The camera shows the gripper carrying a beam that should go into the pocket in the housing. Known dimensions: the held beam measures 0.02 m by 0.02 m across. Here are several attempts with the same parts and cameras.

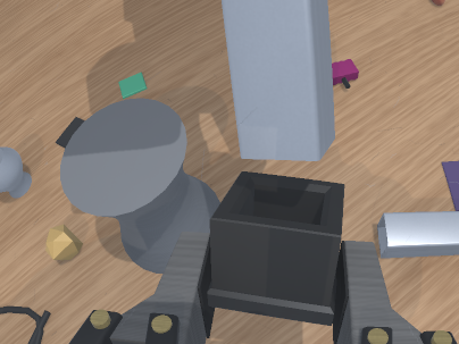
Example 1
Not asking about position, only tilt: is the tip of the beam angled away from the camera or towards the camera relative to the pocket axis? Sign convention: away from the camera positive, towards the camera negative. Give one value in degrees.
-1

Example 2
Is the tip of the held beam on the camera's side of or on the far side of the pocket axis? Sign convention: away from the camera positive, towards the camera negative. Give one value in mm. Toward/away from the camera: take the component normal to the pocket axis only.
3
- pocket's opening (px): [284, 198]
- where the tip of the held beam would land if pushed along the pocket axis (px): [286, 194]
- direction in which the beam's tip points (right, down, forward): [0.09, 0.83, 0.55]

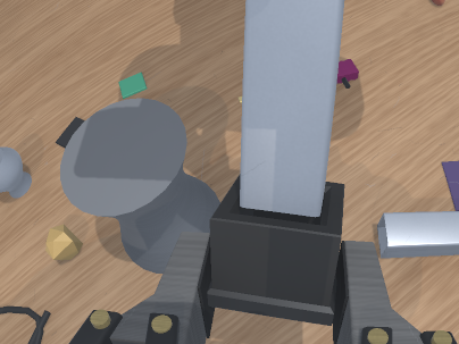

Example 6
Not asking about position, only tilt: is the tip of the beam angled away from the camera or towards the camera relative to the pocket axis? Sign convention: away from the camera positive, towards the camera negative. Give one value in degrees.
0

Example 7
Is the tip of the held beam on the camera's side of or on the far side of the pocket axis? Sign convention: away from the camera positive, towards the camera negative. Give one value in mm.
0
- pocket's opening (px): [284, 198]
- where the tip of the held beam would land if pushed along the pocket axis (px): [284, 198]
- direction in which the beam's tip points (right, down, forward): [-0.05, 0.82, 0.57]

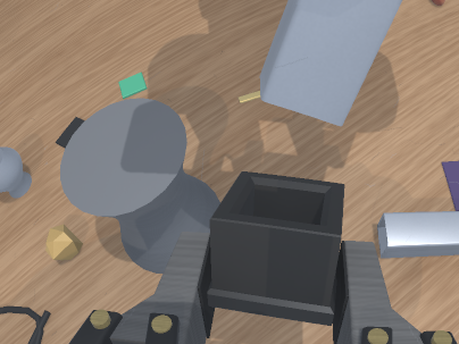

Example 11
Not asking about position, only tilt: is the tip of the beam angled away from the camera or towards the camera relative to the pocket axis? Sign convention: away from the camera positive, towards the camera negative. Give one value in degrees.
7

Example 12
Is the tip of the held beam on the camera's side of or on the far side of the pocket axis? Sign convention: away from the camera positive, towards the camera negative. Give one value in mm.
3
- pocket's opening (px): [284, 198]
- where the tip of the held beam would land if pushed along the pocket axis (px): [291, 194]
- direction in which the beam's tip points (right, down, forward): [-0.32, 0.69, 0.65]

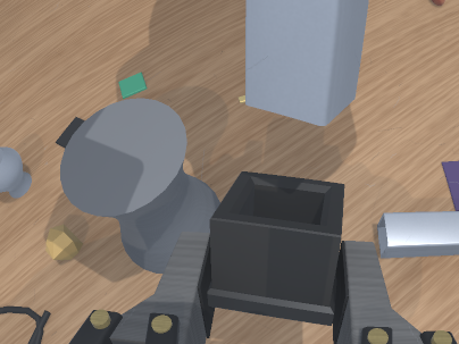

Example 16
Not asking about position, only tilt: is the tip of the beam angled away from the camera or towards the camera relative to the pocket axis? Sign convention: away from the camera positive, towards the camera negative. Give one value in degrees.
12

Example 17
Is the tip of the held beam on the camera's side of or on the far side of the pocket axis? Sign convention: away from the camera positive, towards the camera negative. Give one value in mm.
-2
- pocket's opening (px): [284, 198]
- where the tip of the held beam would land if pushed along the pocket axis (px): [293, 201]
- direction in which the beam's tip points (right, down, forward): [-0.03, 0.68, 0.73]

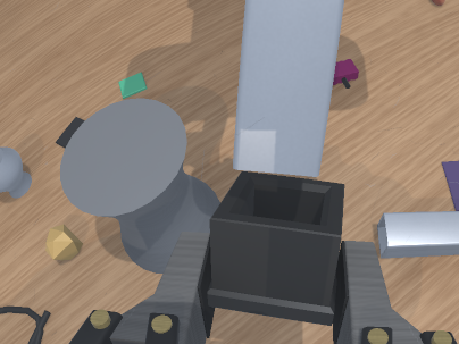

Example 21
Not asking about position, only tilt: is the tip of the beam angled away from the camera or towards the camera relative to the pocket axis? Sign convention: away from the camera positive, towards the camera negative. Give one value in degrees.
-1

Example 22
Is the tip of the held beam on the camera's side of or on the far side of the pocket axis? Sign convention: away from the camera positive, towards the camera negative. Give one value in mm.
-1
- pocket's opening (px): [284, 198]
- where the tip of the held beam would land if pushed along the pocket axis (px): [272, 199]
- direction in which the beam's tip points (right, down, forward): [-0.09, 0.83, 0.55]

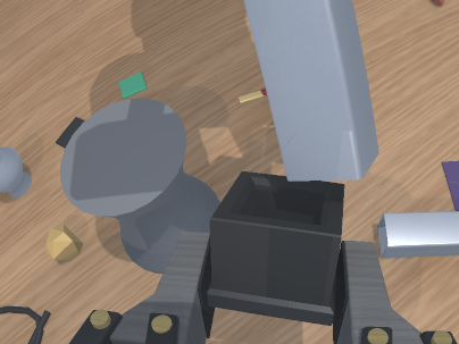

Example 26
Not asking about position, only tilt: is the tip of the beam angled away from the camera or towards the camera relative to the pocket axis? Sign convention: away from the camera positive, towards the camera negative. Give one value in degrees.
-1

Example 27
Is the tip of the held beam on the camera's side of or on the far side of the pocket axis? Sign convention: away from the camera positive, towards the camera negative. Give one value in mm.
4
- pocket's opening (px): [284, 198]
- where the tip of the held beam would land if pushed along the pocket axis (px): [330, 197]
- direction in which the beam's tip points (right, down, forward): [0.23, 0.83, 0.51]

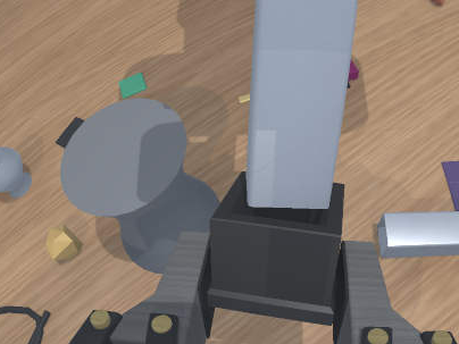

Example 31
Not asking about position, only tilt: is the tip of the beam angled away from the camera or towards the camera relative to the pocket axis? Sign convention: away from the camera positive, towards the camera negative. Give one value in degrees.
2

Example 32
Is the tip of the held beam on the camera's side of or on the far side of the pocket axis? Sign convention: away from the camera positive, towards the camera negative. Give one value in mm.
0
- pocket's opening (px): [284, 198]
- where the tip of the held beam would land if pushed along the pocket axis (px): [284, 198]
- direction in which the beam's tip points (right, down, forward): [-0.07, 0.80, 0.60]

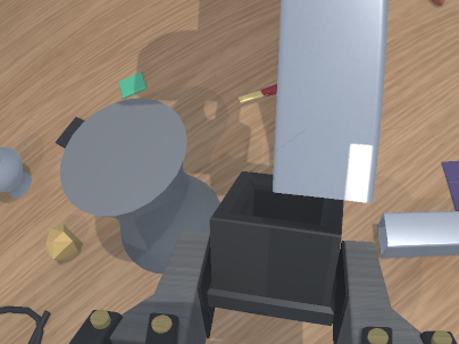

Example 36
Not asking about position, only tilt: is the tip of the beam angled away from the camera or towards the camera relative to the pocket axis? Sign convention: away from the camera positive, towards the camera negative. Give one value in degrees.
-12

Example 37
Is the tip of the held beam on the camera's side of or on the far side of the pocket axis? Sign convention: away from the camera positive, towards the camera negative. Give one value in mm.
-16
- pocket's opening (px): [284, 198]
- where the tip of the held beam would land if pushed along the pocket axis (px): [321, 233]
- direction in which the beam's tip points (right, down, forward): [-0.04, 0.92, 0.38]
